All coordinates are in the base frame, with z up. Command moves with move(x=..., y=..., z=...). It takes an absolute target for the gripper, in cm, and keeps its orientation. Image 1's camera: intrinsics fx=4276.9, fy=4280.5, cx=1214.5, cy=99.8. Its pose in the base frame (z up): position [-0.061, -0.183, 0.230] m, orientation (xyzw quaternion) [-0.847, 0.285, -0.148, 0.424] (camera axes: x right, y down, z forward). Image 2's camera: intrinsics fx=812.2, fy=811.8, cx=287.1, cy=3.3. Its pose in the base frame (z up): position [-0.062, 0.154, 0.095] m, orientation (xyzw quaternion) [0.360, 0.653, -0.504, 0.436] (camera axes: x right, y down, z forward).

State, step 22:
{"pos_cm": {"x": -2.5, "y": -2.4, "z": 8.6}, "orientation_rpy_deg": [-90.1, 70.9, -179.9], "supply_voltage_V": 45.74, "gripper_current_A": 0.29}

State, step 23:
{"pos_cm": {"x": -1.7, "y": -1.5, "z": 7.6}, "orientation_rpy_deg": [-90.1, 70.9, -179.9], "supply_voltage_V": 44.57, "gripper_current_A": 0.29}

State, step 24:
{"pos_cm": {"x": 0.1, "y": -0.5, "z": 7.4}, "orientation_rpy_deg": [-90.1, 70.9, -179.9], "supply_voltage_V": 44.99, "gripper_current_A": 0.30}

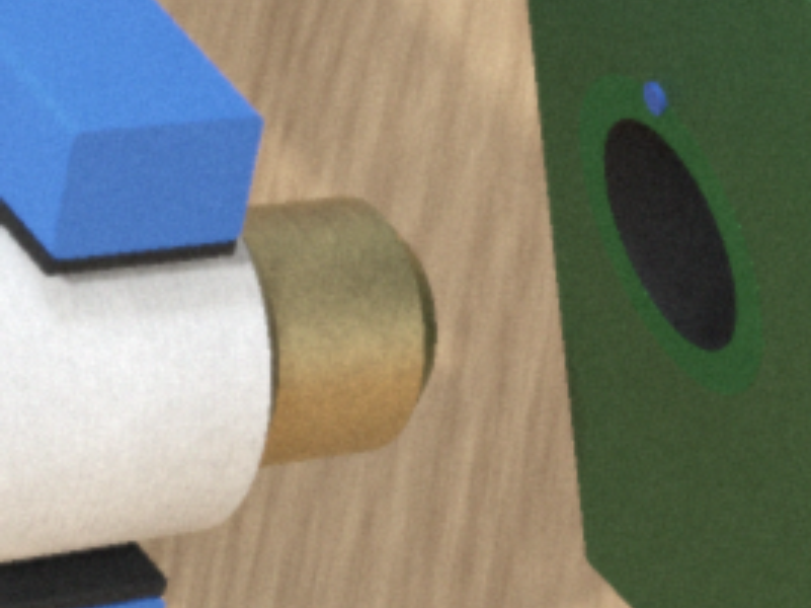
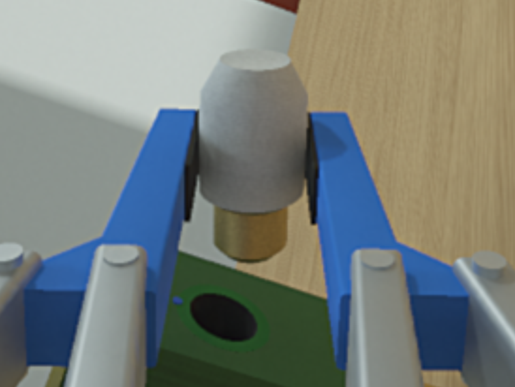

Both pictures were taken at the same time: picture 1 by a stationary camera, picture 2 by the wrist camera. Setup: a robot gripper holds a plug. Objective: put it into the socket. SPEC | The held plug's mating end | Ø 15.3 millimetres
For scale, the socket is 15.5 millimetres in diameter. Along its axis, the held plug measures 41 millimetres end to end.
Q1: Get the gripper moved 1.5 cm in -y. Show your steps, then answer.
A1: Now at {"x": 0.1, "y": -0.5, "z": 7.4}
Move by {"x": 0.0, "y": -1.5, "z": 0.0}
x: 0.1 + 0.0 = 0.1
y: -0.5 - 1.5 = -2.0
z: 7.4 + 0.0 = 7.4
Answer: move(x=0.1, y=-2.0, z=7.4)
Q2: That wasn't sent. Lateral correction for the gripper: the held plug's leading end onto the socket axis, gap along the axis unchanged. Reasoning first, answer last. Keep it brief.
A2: Now at {"x": 0.1, "y": -0.5, "z": 7.4}
Move by {"x": 0.0, "y": -0.2, "z": -0.1}
x: 0.1 + 0.0 = 0.1
y: -0.5 - 0.2 = -0.7
z: 7.4 - 0.1 = 7.3
Answer: move(x=0.1, y=-0.7, z=7.3)
